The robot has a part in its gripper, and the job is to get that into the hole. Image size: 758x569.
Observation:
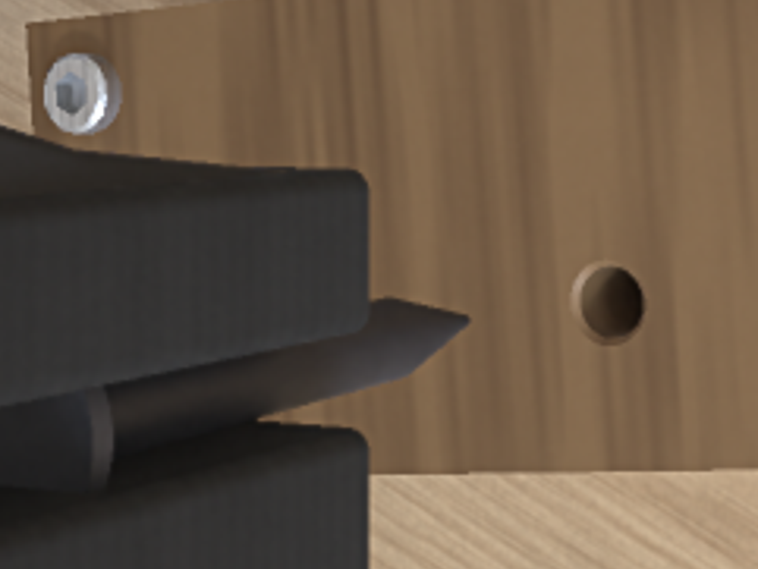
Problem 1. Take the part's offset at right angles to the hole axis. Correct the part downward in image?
Yes
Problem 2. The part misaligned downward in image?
No
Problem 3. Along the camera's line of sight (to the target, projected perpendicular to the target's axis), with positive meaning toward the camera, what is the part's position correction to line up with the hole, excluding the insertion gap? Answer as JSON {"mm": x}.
{"mm": -1.0}
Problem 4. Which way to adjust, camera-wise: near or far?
Far.
